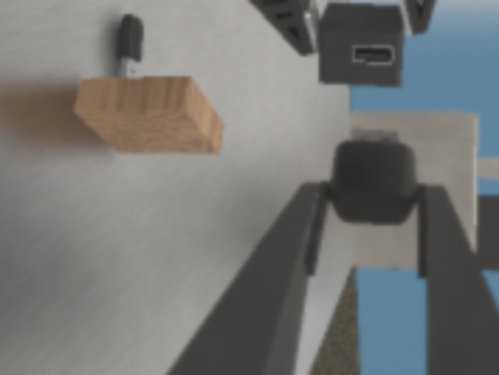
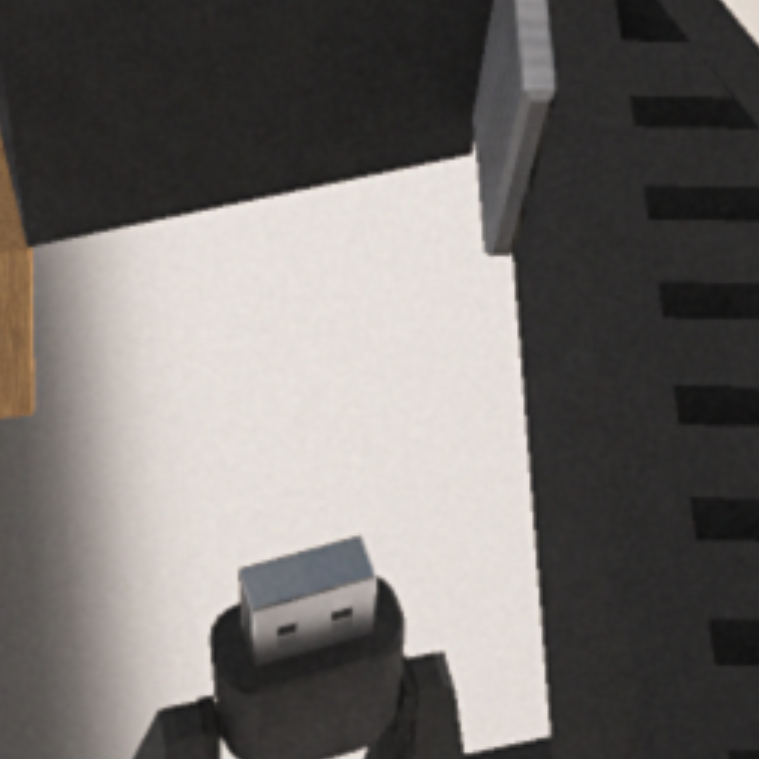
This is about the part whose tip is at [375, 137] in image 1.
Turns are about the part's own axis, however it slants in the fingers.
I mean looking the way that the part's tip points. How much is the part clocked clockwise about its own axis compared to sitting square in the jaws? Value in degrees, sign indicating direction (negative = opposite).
4

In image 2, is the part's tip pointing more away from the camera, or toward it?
Toward
